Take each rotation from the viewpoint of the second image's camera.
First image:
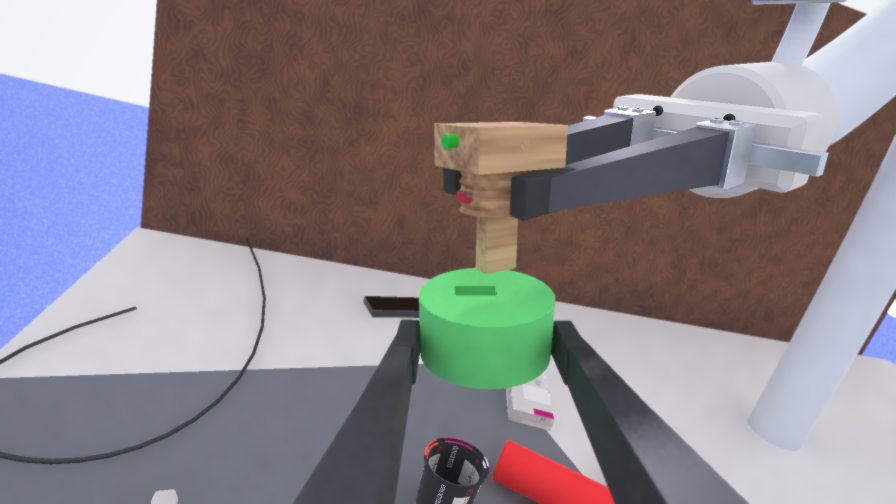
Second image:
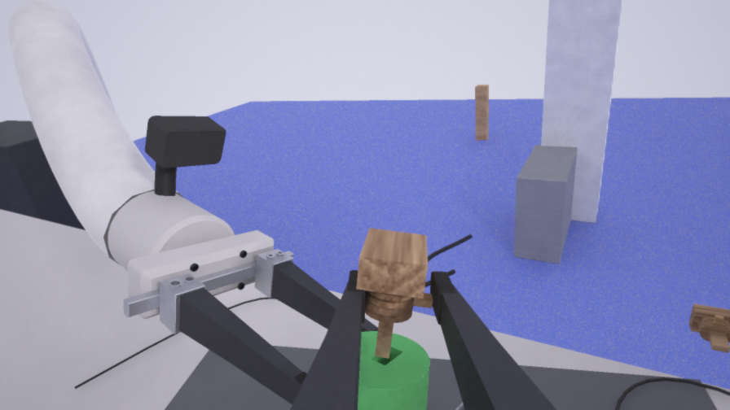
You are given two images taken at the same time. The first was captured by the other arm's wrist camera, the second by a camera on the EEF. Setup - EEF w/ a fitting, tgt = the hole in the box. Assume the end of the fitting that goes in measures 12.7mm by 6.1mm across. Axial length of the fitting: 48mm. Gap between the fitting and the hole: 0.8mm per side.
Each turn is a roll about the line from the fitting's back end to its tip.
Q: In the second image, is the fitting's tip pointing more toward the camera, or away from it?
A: Away

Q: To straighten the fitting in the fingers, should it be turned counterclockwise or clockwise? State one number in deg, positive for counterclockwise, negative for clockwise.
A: 6

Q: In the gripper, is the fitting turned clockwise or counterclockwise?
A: Clockwise
